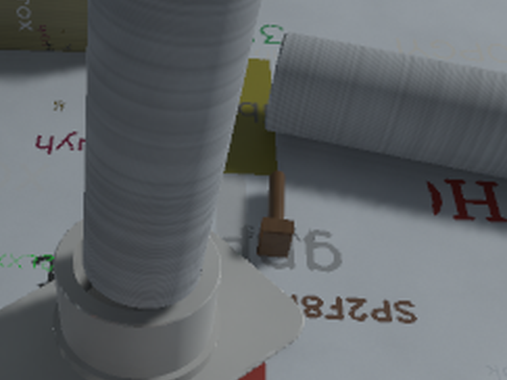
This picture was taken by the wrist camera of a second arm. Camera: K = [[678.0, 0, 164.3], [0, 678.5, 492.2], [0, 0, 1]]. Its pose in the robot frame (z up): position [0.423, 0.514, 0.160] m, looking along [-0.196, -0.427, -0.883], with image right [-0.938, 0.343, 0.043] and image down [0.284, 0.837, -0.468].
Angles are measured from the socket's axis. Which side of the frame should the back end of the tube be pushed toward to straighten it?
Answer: Left

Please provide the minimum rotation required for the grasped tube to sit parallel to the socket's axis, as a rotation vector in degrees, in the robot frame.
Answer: [1, 5, 0]

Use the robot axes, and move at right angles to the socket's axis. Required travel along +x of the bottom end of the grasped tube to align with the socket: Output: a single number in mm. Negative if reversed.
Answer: -1

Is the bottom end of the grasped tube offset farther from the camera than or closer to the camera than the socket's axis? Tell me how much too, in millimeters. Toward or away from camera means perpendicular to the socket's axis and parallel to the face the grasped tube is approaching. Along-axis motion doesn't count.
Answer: Closer, 5 mm

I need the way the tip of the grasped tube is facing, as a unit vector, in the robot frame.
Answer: [0.08, -0.01, -1.00]

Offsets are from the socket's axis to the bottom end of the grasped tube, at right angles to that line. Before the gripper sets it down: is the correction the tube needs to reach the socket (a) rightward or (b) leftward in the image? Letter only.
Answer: b
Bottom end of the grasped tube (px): (142, 263)
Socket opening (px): (137, 261)
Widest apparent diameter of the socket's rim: 129 px
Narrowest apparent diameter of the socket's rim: 93 px
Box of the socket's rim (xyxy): [72, 216, 202, 310]
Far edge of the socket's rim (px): (138, 216)
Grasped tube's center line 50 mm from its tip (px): (169, 41)
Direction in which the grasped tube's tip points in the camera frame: [-0.12, 0.48, 0.87]
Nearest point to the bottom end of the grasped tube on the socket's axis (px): (138, 248)
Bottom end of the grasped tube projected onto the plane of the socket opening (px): (142, 276)
